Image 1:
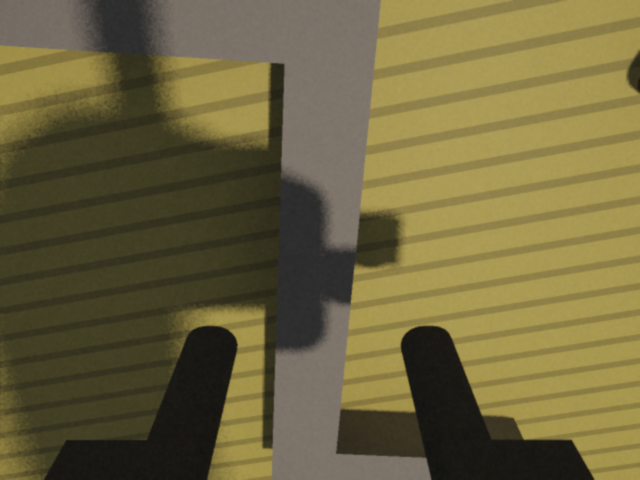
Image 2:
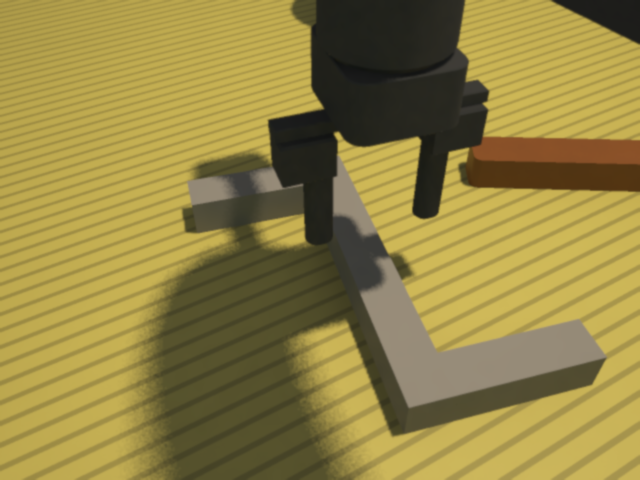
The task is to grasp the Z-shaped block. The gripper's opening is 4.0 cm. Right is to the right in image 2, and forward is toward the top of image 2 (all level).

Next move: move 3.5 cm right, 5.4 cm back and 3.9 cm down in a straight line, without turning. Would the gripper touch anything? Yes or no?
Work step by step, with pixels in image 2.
Path of the gripper's tip: (372, 226) to (454, 373)
Height above the table: 4.2 cm to 0.3 cm
After 4.1 cm, a finger hits the Z-shaped block at (372, 322).
Answer: Yes
